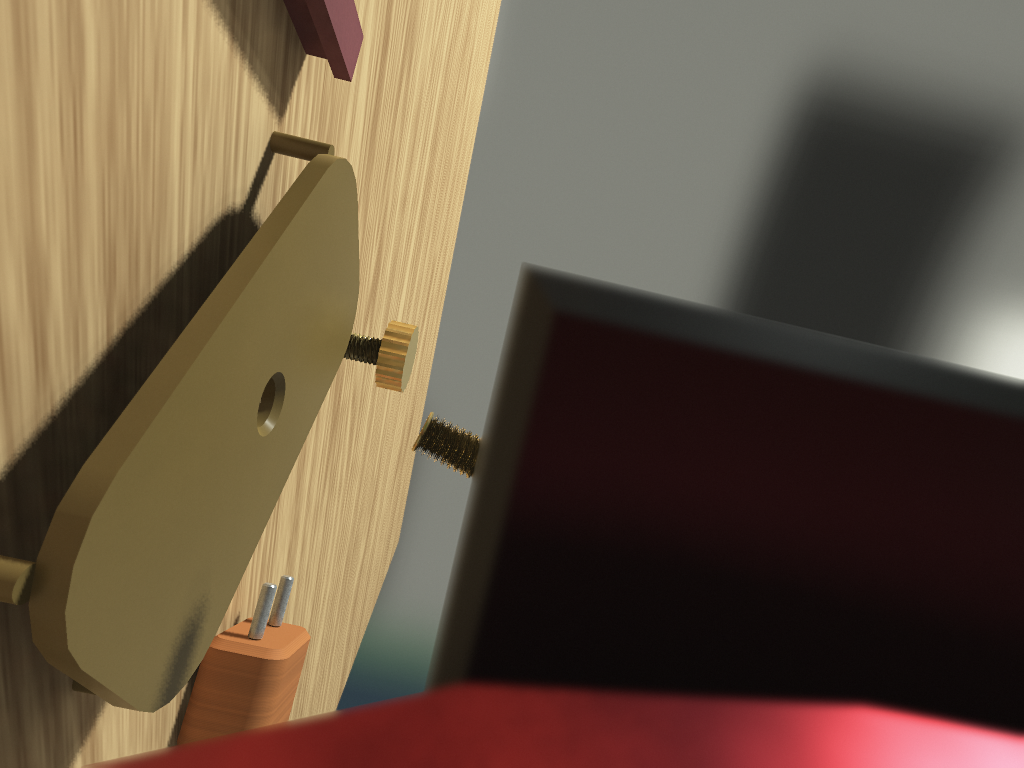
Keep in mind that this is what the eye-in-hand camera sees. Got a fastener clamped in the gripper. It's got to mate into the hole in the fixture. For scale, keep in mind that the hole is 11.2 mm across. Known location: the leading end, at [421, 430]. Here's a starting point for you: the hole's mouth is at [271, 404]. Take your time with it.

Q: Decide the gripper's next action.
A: Tilt the fastener's back end 14° up in the image and 6° toward the camera, pivoting on its leading end. Shift the fastener 1.4 mm down in the image and 1.6 mm away from the camera. Then push it straight in.
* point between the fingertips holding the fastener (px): [511, 490]
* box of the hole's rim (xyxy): [260, 379, 282, 428]
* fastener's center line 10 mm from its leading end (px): [461, 450]
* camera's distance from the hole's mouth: 14.0 cm
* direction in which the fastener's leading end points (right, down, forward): [-0.88, -0.46, -0.11]
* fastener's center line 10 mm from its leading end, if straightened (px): [465, 440]
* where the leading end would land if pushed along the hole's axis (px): [271, 397]
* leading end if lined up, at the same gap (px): [420, 436]
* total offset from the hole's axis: 2.1 mm
